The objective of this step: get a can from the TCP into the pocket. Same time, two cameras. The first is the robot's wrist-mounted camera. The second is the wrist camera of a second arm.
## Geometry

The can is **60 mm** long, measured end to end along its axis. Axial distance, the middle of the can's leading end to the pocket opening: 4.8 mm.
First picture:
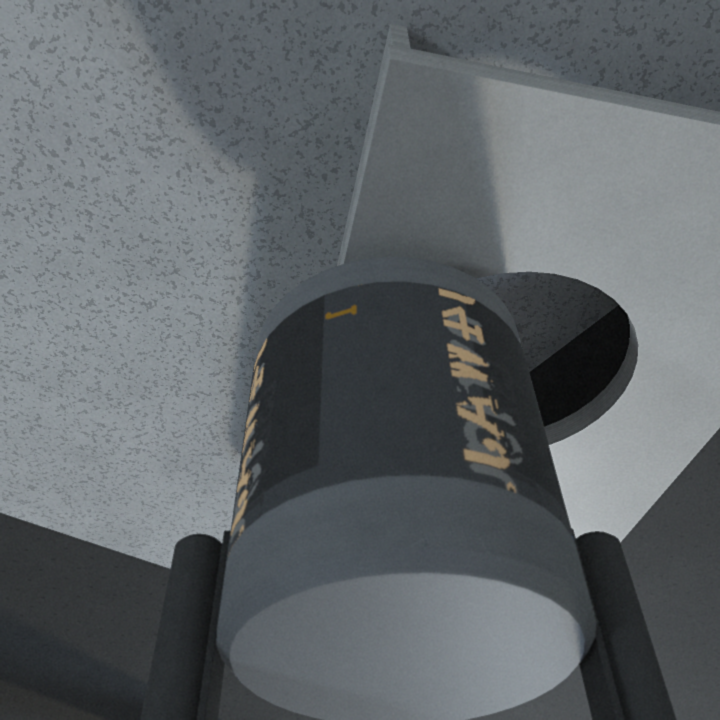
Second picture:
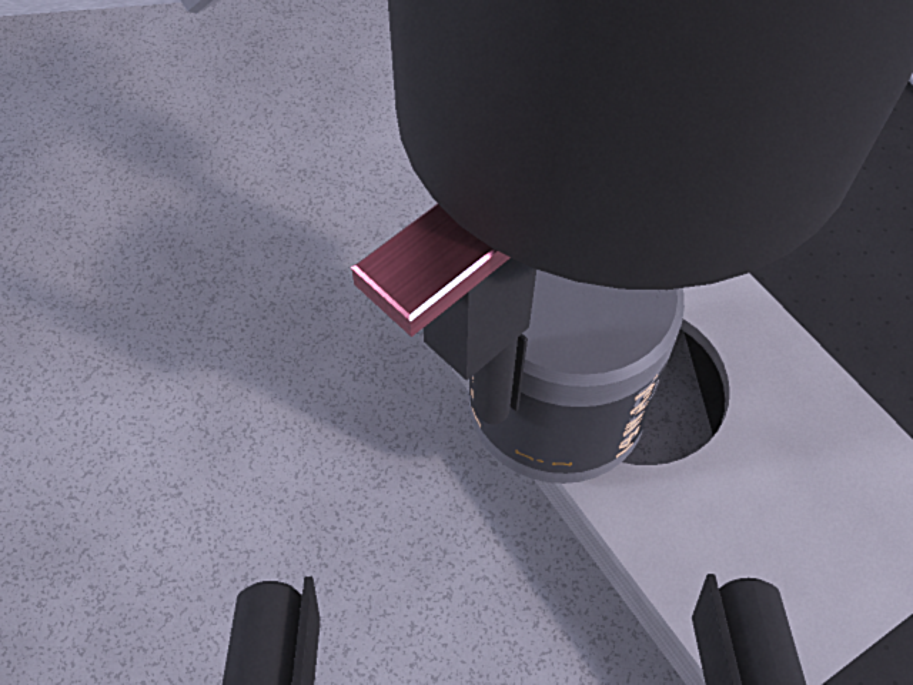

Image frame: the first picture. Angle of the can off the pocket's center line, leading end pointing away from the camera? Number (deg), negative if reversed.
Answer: 1
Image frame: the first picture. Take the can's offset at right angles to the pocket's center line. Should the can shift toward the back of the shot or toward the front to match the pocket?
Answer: Toward the back
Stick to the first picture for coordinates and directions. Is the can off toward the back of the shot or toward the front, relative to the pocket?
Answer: Toward the front
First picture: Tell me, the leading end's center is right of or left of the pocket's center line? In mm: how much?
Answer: 22.9 mm left
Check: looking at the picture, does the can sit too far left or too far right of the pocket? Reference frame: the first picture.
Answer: Too far left
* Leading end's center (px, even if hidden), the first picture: [387, 358]
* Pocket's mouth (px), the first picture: [504, 375]
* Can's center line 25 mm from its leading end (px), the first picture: [393, 458]
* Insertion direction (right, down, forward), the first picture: [-0.01, -0.70, 0.72]
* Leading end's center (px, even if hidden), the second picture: [556, 404]
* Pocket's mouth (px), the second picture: [637, 380]
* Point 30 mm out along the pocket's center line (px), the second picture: [655, 328]
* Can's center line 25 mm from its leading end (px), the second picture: [564, 361]
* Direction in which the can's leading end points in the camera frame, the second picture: [0.01, 0.52, 0.86]
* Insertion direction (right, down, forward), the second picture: [0.00, 0.51, 0.86]
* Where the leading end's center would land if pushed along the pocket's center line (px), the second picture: [555, 411]
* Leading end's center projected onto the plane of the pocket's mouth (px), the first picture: [386, 341]
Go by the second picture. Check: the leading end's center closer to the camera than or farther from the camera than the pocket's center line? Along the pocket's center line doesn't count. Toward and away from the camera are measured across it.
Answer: Closer
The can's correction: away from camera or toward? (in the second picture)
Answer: Away from the camera.
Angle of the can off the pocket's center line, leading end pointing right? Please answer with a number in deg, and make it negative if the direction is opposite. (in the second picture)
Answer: 1
